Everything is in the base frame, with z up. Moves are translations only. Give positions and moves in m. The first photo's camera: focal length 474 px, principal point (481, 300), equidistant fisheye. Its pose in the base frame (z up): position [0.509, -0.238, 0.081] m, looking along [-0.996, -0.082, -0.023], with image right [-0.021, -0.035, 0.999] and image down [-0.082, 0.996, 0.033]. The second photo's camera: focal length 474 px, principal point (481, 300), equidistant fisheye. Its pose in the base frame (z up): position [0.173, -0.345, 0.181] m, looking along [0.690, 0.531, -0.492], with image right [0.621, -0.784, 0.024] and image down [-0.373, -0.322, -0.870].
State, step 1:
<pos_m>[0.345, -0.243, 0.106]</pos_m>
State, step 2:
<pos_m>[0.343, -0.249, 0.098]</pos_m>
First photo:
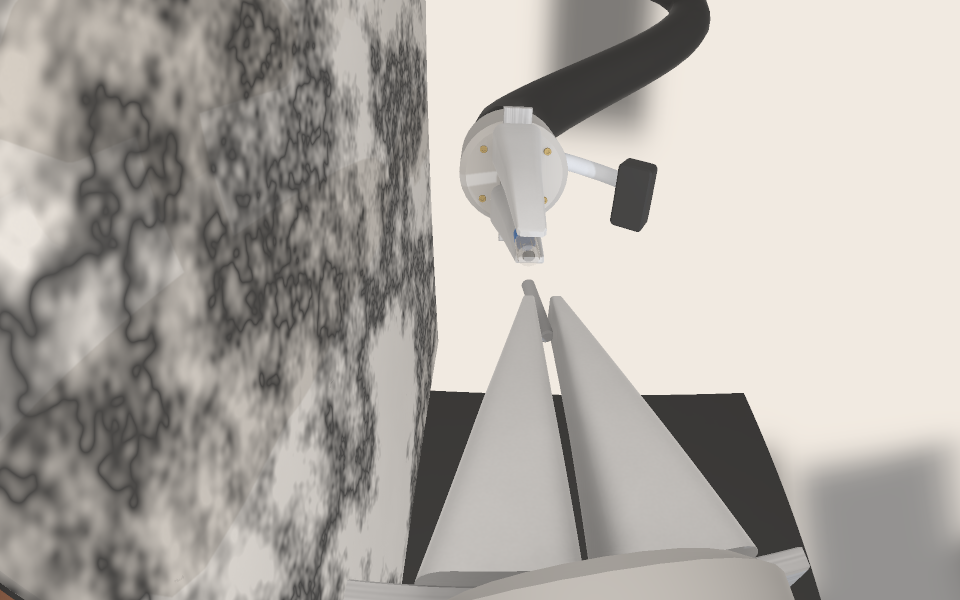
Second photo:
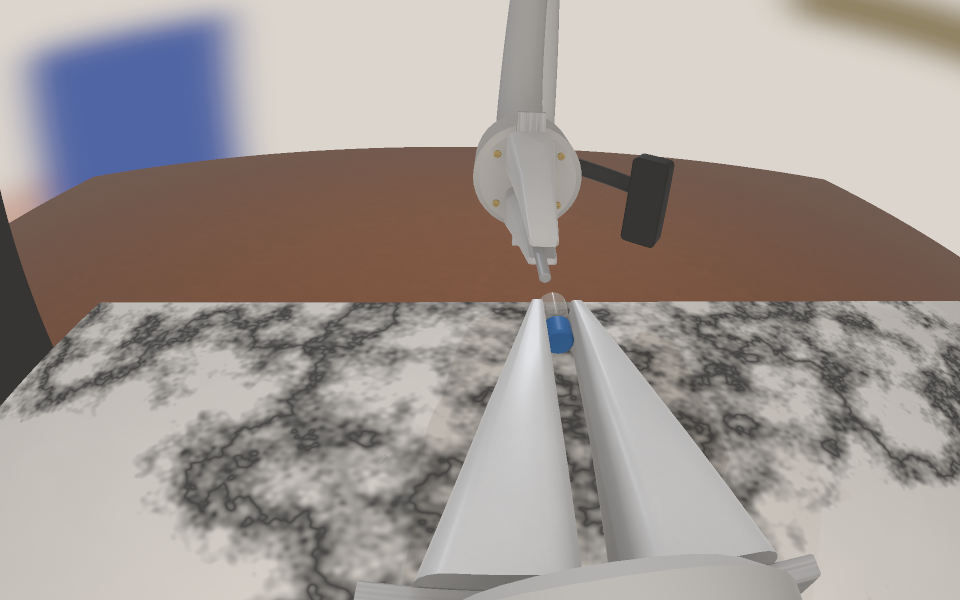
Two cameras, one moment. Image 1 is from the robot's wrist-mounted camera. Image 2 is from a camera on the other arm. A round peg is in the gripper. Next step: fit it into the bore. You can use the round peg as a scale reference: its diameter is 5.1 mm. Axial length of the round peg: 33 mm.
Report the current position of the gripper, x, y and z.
[0.343, -0.249, 0.098]
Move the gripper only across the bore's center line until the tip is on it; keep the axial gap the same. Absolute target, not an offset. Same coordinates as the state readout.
[0.343, -0.249, 0.101]
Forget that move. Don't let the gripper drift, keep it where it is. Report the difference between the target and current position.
[0.000, 0.000, 0.000]
